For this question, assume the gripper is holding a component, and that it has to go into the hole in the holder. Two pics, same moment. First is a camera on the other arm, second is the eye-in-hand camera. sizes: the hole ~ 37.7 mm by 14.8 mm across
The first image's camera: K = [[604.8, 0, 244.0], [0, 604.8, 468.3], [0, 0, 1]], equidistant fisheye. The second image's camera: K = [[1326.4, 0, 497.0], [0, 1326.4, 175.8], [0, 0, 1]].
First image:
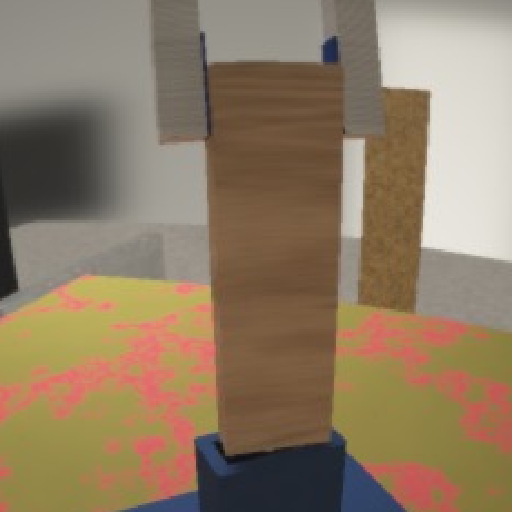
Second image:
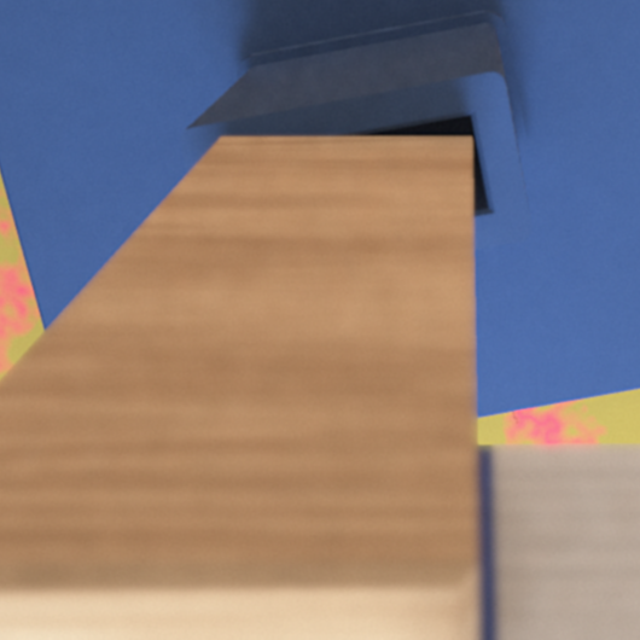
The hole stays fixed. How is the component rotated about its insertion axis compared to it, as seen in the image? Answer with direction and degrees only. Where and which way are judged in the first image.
clockwise 11 degrees

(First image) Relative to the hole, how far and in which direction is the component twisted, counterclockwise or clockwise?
It's twisted 11° clockwise.

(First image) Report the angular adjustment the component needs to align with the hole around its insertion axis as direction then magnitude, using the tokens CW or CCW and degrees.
CCW 11

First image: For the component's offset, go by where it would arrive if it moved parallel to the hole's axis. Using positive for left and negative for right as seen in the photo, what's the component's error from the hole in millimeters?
-1 mm
